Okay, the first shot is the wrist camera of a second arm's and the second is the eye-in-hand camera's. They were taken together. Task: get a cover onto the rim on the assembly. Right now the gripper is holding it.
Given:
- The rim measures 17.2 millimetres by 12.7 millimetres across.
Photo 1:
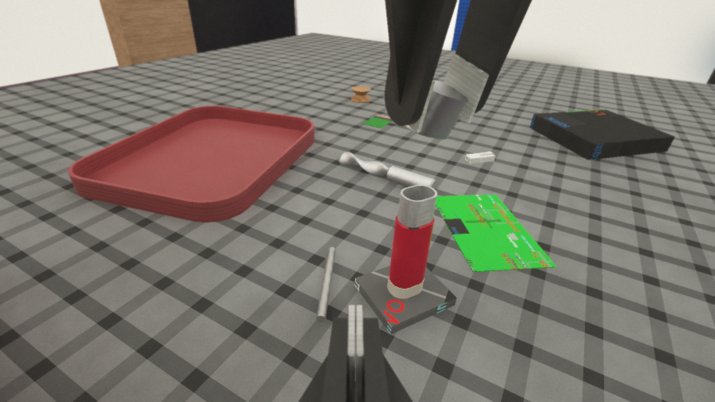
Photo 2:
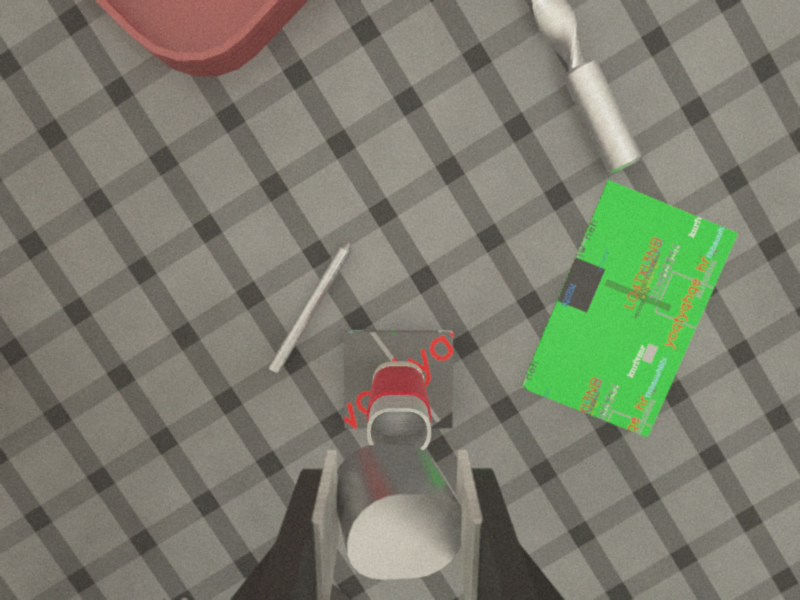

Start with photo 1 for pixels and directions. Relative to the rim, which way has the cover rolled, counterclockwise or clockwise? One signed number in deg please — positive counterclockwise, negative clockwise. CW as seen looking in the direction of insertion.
-10

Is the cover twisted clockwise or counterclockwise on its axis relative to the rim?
clockwise

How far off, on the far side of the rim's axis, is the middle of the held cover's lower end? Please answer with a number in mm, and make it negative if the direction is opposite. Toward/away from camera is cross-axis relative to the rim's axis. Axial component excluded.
-1.8

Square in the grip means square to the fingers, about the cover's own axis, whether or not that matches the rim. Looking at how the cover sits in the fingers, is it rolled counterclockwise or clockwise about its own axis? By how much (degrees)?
clockwise, 11°

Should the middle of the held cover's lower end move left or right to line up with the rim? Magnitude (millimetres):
right, 2.3 mm

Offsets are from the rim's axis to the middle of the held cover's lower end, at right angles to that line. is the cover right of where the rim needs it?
no

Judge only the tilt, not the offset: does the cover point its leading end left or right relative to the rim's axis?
left
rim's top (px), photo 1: (418, 192)
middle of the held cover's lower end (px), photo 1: (423, 127)
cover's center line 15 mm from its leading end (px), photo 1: (440, 93)
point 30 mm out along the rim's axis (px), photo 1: (428, 130)
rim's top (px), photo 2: (399, 432)
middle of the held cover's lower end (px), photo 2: (385, 481)
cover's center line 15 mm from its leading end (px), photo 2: (405, 530)
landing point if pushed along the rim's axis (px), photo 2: (388, 431)
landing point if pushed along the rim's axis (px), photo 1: (413, 194)

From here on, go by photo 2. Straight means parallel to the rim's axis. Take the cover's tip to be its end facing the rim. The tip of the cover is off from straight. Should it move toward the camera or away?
away
